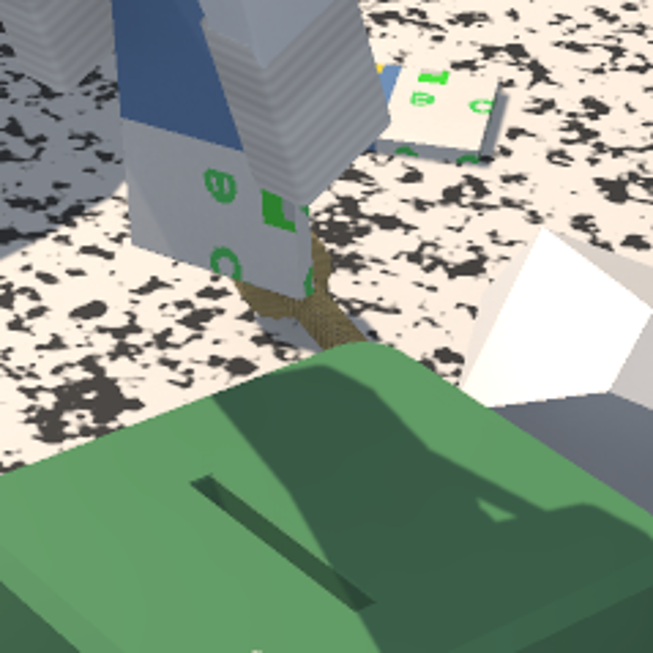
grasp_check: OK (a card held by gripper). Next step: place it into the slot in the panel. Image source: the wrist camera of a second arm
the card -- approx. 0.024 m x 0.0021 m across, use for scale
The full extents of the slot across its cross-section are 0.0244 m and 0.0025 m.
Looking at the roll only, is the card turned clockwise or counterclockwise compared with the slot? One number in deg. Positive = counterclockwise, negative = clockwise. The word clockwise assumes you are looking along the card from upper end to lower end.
8
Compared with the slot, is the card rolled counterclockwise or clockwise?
counterclockwise
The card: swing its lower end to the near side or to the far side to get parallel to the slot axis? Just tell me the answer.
far side
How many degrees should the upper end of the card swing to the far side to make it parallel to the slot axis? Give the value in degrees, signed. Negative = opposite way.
-6
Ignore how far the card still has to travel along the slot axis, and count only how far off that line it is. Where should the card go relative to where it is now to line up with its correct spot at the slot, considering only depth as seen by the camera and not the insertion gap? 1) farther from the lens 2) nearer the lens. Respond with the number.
2
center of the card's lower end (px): (220, 269)
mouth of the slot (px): (280, 540)
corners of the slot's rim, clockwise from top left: (191, 483), (212, 475), (376, 600), (355, 609)
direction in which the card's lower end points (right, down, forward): [0.08, 0.92, 0.39]
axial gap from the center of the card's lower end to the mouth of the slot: 10.7 mm
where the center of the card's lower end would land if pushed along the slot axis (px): (216, 358)
